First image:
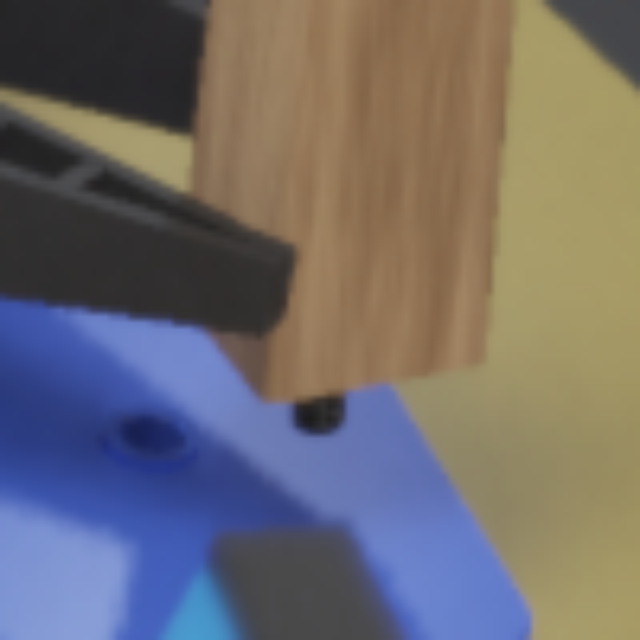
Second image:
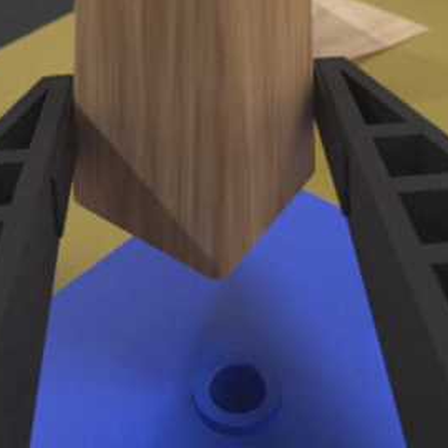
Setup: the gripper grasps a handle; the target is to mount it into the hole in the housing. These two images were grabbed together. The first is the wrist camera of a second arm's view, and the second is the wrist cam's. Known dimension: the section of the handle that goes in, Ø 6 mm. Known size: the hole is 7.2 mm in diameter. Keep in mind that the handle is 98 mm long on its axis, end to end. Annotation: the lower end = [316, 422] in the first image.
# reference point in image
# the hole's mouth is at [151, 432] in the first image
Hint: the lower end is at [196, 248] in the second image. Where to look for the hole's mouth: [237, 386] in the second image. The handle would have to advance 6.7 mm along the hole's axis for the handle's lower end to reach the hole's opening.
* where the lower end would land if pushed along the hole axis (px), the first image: [305, 473]
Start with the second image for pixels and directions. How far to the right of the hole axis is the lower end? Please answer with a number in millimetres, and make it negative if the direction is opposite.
-5
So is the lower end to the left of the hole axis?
yes
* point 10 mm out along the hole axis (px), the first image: [163, 355]
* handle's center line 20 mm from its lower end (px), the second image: [196, 132]
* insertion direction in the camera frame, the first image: [-0.06, 0.73, 0.68]
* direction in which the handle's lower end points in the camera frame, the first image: [0.02, 0.76, 0.65]
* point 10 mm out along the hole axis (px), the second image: [236, 321]
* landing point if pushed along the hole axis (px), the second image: [198, 287]
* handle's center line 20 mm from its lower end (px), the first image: [333, 253]
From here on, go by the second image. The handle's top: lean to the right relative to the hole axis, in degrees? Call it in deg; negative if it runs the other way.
1
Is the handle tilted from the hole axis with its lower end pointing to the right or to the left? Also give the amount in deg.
left, 1°
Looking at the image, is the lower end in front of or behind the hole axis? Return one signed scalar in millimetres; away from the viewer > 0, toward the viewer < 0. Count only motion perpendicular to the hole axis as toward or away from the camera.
17
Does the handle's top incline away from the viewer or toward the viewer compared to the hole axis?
toward
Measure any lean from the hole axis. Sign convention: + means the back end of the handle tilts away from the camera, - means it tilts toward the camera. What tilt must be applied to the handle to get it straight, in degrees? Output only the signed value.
+5
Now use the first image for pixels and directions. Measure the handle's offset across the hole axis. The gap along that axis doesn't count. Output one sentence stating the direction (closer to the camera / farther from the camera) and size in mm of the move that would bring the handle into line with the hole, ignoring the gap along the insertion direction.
Move it 3 mm farther from the camera.
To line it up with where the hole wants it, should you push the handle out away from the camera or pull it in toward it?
Push out
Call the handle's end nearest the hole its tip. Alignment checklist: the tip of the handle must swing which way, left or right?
left
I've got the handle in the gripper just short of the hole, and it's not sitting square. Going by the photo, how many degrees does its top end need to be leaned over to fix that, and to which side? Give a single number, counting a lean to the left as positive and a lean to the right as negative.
-5°
